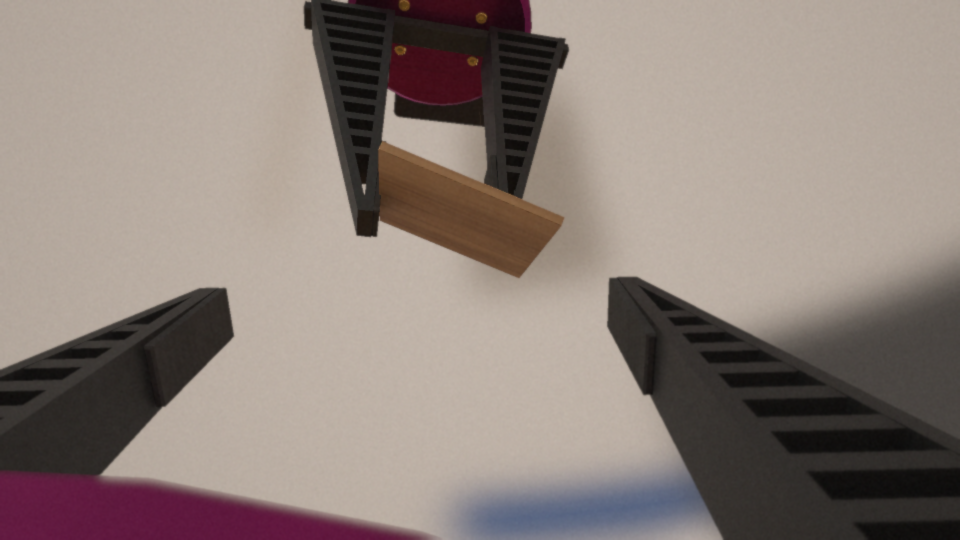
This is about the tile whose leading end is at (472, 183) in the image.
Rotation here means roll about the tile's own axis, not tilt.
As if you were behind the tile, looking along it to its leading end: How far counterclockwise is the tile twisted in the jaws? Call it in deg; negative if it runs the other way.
18
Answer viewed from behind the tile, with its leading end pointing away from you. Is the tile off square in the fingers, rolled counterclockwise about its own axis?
Yes
